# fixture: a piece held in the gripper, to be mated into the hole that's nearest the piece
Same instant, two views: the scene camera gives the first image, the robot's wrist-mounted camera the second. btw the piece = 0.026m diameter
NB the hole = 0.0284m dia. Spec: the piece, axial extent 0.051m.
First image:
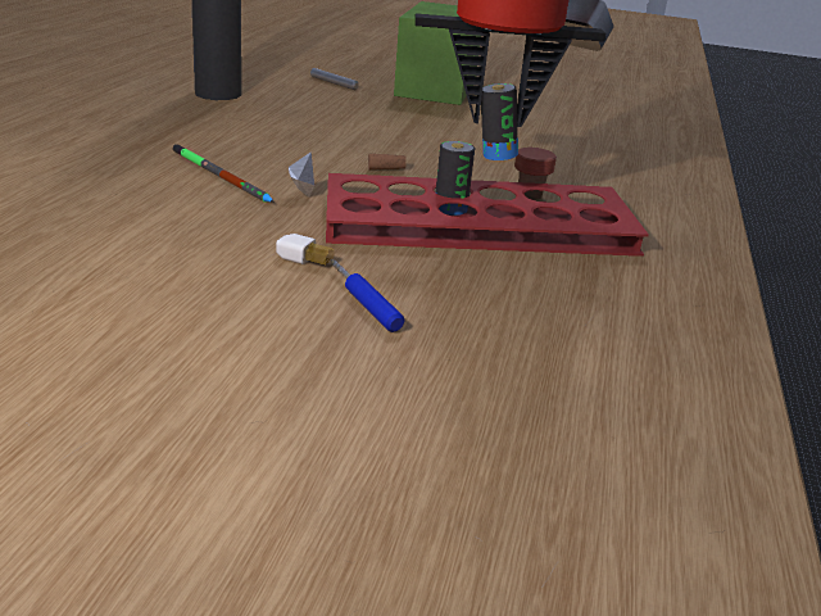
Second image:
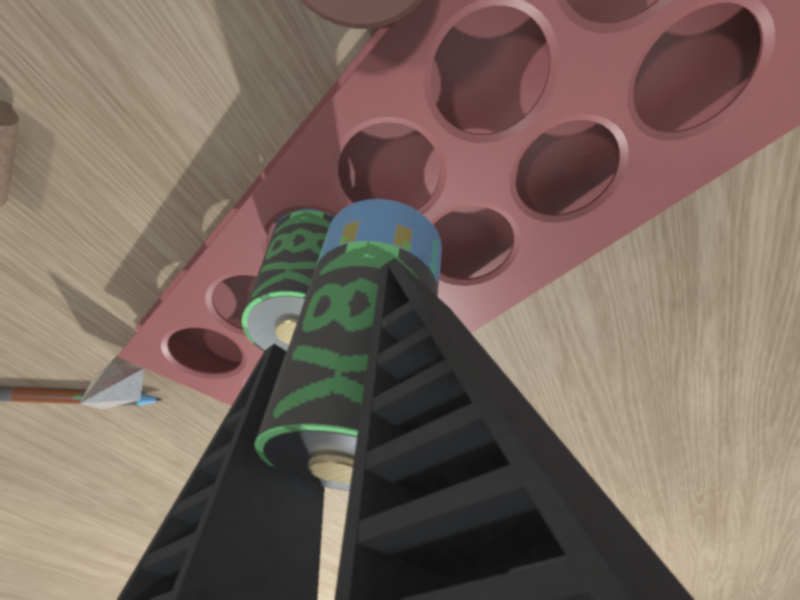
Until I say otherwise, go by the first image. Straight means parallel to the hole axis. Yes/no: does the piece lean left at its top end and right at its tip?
yes
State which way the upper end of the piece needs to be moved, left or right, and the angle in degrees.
Right, 10 degrees
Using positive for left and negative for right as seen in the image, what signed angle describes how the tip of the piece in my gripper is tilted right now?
-10°
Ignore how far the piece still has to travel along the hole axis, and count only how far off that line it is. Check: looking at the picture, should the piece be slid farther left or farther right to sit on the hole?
Farther right
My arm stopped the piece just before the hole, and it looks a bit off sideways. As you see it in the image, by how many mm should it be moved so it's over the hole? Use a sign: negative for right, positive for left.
-1.8 mm
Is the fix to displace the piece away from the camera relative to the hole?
Yes
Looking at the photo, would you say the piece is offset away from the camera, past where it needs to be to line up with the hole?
No
